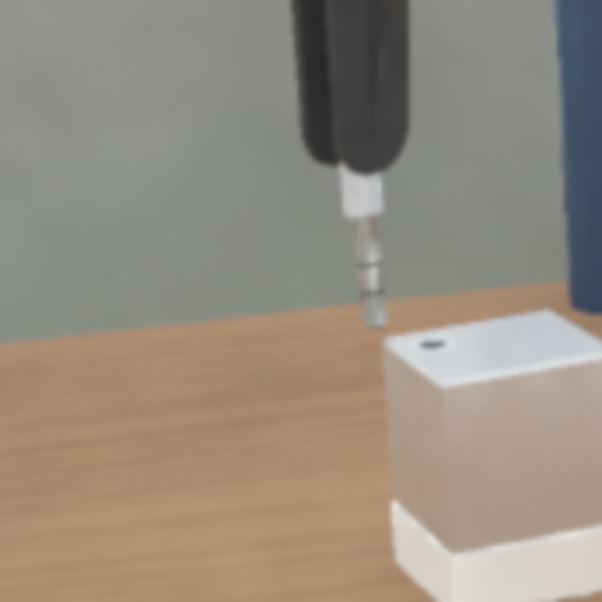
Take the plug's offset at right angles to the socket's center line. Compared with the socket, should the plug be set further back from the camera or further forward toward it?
Further forward
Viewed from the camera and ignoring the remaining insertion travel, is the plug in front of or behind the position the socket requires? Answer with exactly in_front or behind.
behind
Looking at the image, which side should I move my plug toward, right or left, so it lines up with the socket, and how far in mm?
Right, 14.3 mm
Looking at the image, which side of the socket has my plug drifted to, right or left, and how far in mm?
Left, 14.3 mm
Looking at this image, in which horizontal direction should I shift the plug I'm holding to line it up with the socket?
To the right.
